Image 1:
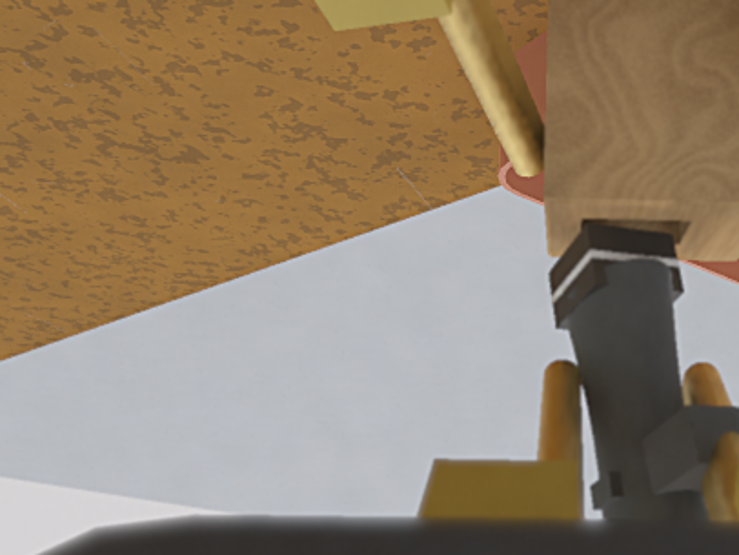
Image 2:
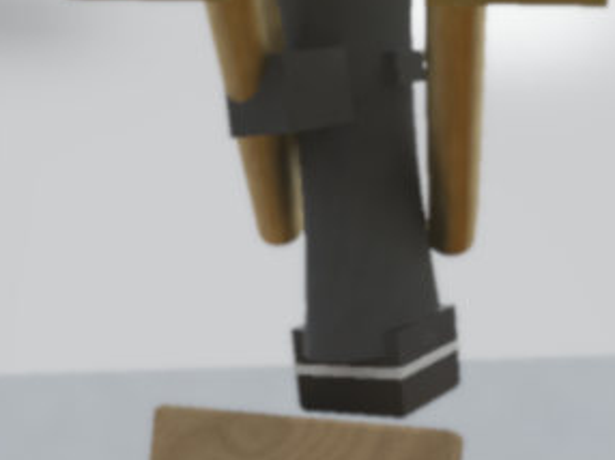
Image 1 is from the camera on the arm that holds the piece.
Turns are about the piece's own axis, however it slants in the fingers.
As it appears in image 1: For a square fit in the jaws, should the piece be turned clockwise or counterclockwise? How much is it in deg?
counterclockwise, 22.9°

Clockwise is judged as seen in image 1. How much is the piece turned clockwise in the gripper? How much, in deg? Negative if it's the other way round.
22.9

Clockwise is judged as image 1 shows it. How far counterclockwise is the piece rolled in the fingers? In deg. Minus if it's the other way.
-22.9

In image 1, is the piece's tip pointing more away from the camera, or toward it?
away
